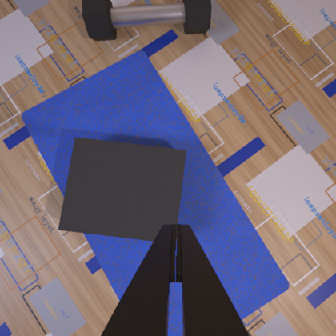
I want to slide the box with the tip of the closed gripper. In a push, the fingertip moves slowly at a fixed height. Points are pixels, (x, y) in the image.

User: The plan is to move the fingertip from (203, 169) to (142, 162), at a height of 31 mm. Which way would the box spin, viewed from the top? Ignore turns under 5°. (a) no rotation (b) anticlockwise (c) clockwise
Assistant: b
